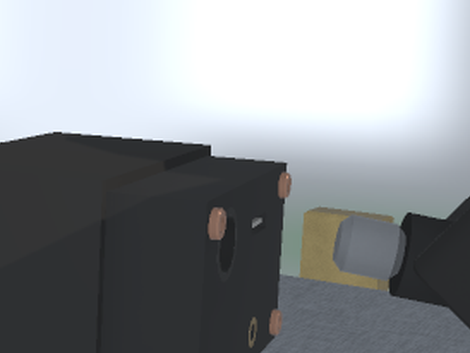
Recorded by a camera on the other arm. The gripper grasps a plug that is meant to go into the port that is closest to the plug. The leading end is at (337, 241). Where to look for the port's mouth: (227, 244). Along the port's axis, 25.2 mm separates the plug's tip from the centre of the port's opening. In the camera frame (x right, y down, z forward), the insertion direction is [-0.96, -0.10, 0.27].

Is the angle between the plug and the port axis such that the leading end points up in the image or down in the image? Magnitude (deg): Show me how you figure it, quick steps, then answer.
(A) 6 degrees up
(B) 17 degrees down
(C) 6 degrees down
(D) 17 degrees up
Leading end at (337, 241)
10 mm back along its center line: (382, 250)
If it were straight, that would be at (383, 245)
The difference has a component of 4.5 px down in the image
At about 4.59 px/mm, that's 4.5 / 4.59 = 1.0 mm
Its tail end leans asin(1.0 / 10) = 6° that way, so its leading end points up in the image
Final answer: A
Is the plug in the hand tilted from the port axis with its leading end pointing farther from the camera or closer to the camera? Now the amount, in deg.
closer, 16 degrees
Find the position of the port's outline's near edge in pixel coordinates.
(220, 244)
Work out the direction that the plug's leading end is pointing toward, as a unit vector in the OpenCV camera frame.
[-0.98, -0.20, -0.01]
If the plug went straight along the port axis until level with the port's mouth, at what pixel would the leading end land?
(226, 229)
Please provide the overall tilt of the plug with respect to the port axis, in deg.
17 degrees
